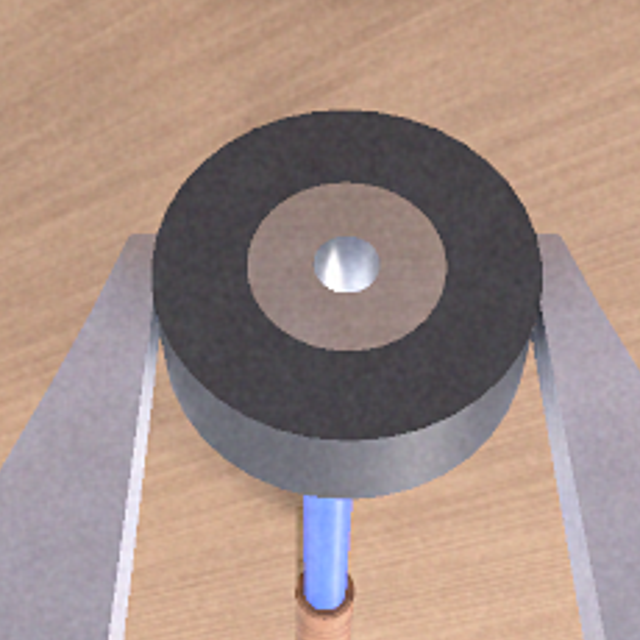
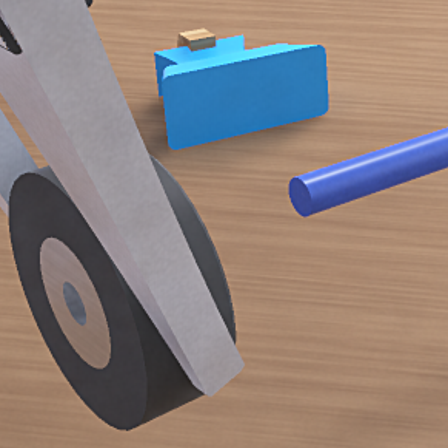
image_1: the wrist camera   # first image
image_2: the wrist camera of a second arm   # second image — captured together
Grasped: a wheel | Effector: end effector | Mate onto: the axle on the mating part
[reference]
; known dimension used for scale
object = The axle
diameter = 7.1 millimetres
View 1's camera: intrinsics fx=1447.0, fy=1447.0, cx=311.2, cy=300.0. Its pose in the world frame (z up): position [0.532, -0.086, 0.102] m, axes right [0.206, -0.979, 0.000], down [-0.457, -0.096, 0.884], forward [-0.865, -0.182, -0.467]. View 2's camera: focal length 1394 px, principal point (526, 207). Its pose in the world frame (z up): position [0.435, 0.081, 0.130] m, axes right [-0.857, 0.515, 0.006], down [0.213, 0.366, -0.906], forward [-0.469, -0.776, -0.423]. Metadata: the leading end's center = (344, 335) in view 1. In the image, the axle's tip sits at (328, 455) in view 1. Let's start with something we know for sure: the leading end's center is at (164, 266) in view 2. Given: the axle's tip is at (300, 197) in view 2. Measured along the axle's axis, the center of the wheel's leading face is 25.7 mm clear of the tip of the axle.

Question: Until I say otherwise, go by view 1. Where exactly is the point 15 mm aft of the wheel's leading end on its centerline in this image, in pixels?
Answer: (346, 268)
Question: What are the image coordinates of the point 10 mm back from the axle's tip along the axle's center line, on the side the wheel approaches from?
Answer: (329, 426)
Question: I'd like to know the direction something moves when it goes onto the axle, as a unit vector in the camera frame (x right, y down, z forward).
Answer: [0.00, 0.47, 0.88]
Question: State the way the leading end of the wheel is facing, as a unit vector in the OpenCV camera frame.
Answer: [0.00, 0.51, 0.86]
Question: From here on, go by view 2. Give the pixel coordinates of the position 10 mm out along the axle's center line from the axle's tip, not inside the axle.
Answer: (250, 213)
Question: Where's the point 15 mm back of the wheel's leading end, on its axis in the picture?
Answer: (80, 301)
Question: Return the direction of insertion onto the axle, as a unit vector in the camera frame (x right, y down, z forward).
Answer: [0.73, -0.28, 0.62]
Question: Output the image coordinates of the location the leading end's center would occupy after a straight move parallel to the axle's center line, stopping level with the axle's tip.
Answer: (296, 221)
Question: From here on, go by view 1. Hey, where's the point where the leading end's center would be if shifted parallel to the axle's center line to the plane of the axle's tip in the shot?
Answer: (340, 419)
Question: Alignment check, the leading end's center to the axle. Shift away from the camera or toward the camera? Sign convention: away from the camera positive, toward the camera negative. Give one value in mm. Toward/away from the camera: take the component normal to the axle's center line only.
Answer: -5.2
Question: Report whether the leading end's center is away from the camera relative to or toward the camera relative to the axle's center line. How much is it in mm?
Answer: away, 5.2 mm
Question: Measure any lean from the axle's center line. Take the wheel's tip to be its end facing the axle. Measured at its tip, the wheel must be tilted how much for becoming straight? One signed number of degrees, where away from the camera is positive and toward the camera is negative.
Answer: +3°
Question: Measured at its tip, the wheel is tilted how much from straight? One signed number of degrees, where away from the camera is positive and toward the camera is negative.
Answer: -3°
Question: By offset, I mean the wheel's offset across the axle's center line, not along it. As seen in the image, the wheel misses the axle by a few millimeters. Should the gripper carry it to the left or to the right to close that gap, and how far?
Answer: To the left, 1.4 mm
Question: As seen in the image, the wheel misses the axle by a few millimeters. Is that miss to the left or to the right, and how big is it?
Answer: To the right, 1.4 mm
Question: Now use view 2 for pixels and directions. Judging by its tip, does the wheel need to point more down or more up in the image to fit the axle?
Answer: down
